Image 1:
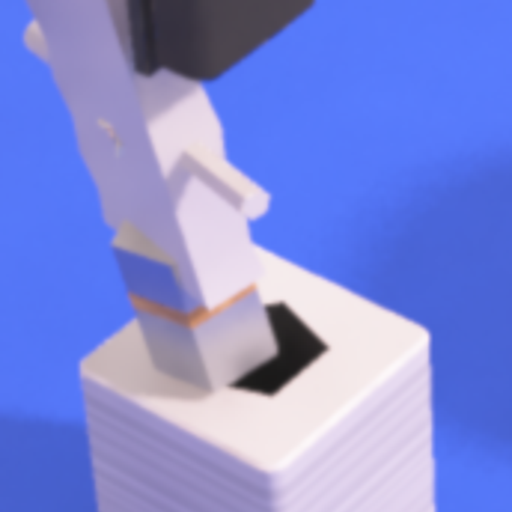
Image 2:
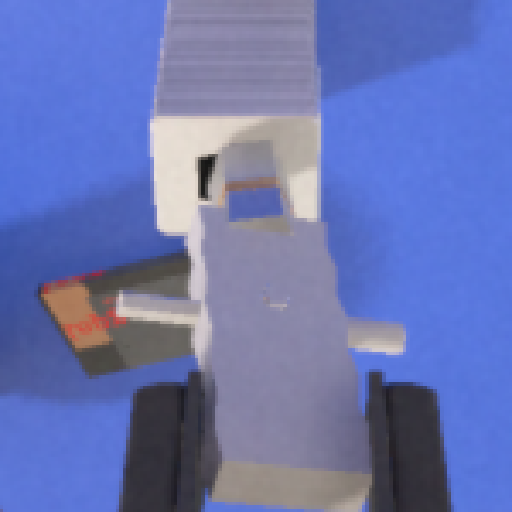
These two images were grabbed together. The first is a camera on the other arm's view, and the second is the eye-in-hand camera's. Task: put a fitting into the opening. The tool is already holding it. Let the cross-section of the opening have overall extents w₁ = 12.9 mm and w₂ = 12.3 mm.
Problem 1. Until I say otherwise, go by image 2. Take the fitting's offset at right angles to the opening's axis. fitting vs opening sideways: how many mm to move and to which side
1.4 mm, left
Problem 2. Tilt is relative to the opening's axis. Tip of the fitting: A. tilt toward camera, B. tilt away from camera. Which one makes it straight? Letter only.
A
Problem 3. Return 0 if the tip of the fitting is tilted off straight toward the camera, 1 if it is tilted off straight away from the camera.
1
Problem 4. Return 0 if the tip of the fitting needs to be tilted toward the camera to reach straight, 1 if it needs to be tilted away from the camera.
0
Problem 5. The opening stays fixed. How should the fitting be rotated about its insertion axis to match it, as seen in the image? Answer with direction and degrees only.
counterclockwise 16 degrees
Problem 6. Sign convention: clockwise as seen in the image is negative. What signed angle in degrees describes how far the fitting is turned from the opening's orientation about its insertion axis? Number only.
-16
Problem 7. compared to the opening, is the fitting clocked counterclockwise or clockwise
clockwise
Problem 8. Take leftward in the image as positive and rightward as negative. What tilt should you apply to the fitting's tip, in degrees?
-7°
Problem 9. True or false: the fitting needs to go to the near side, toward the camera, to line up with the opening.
False
